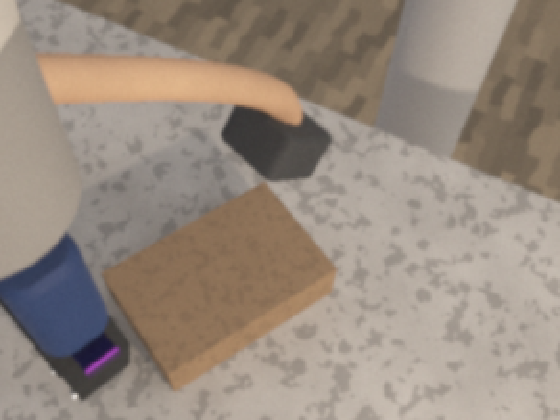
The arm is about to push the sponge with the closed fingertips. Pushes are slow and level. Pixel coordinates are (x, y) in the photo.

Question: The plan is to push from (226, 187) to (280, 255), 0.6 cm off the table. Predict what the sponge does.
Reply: It slides, and turns clockwise by about 30° (seen from above).
